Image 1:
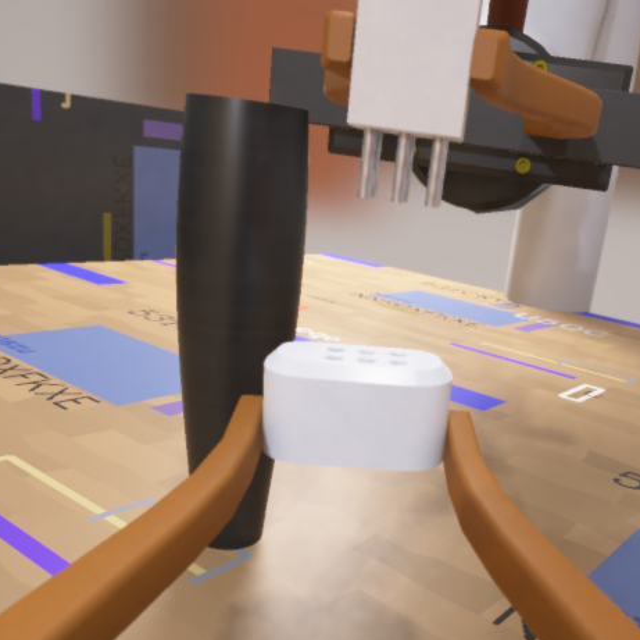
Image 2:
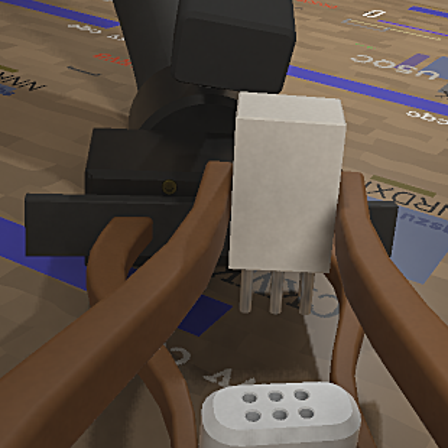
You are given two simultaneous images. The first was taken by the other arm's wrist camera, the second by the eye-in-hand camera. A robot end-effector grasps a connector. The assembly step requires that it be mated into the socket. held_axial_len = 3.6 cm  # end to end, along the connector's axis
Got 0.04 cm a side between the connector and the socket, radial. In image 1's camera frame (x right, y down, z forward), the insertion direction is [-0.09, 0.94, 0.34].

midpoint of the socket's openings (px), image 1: (367, 355)
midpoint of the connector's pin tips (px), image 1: (399, 201)
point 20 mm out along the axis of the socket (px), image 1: (376, 228)
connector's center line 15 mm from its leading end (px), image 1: (412, 95)
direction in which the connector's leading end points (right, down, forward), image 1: [-0.13, 0.94, 0.32]
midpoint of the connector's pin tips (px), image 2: (275, 302)
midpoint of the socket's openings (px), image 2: (277, 404)
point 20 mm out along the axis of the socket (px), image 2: (289, 316)
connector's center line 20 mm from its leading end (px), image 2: (283, 199)
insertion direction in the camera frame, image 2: [-0.14, 0.90, 0.41]
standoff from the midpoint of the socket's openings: 24.2 mm
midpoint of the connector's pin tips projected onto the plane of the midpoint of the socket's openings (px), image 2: (262, 411)
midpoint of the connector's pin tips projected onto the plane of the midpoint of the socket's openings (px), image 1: (386, 354)
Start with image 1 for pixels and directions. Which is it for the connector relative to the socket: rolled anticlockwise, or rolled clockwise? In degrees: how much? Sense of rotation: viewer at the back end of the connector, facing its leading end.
9 degrees clockwise
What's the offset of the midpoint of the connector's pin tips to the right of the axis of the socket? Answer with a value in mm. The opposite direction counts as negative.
3.2
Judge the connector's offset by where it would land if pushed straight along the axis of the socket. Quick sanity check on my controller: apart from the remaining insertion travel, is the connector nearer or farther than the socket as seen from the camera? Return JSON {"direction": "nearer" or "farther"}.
{"direction": "farther"}
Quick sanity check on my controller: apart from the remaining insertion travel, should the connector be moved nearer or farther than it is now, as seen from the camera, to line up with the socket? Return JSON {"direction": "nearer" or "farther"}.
{"direction": "nearer"}
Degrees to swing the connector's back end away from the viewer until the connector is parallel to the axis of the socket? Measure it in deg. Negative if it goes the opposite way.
-1
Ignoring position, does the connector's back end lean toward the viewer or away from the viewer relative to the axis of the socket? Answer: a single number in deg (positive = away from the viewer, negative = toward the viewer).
1
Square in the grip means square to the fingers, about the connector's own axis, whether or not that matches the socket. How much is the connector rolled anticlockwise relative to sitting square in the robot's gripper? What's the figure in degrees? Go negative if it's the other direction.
3
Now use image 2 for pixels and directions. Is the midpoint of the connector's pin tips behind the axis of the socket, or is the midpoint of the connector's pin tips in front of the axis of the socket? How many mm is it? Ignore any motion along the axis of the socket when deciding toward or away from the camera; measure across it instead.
2.2 mm in front
